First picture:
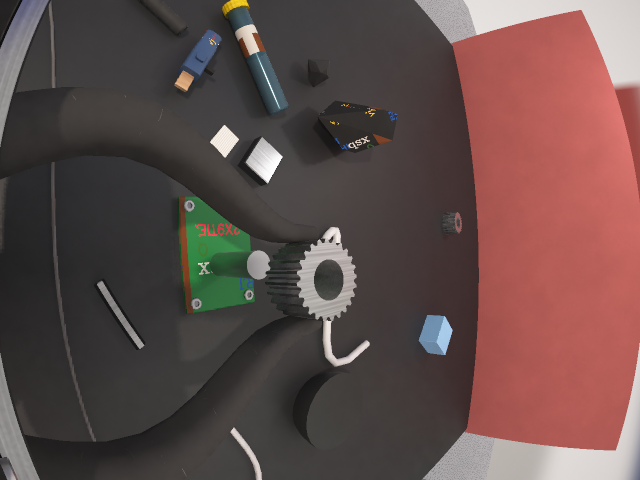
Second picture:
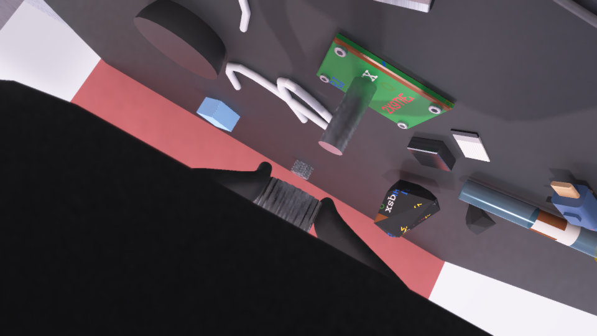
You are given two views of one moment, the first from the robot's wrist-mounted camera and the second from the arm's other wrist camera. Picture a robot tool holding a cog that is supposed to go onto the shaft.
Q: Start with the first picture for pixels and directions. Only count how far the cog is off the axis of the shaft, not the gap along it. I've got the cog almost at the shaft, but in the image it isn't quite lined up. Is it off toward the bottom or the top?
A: bottom

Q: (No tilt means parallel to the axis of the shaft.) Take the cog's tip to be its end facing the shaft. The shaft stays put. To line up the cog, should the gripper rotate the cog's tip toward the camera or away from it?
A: Rotate the tip 3° toward the camera.

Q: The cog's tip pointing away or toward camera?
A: away

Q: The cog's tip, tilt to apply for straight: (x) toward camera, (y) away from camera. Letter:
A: x
